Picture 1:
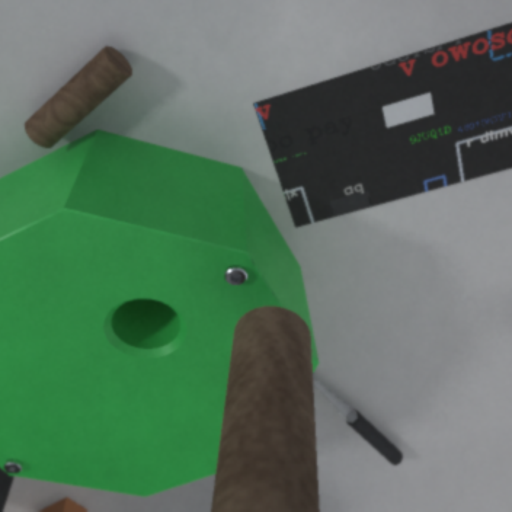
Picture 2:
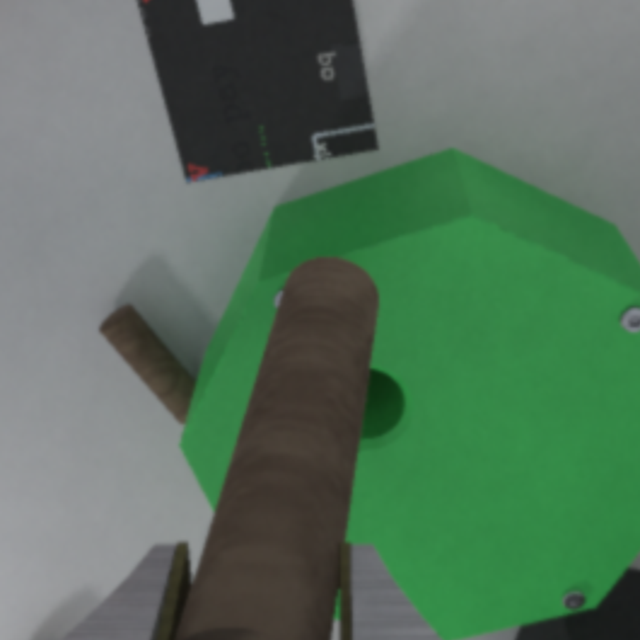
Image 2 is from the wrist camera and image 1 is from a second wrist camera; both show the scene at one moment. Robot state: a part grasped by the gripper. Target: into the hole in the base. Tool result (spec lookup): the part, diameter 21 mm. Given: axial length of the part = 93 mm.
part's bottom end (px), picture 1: [272, 336]
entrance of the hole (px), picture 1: [145, 329]
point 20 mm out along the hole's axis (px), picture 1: [137, 383]
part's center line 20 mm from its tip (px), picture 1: [269, 394]
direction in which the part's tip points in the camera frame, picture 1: [0.10, -0.42, 0.90]
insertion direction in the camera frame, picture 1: [-0.02, -0.49, 0.87]
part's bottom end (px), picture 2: [331, 298]
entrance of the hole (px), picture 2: [362, 408]
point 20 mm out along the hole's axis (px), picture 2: [363, 457]
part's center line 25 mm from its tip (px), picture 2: [315, 368]
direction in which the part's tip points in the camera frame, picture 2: [0.11, -0.53, 0.84]
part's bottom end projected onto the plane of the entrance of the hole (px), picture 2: [332, 267]
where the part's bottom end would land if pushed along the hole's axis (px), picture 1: [267, 297]

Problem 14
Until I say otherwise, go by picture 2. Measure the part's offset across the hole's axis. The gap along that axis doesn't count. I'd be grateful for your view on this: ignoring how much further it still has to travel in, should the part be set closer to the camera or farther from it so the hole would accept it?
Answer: farther

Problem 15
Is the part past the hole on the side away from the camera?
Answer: No

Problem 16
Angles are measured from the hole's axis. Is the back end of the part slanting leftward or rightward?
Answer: It slants leftward.

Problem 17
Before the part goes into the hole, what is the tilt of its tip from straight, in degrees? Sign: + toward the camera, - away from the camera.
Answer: +6°

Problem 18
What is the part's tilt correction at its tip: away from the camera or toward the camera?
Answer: The tip needs 6° away from the camera.

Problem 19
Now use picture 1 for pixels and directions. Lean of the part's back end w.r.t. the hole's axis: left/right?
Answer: left
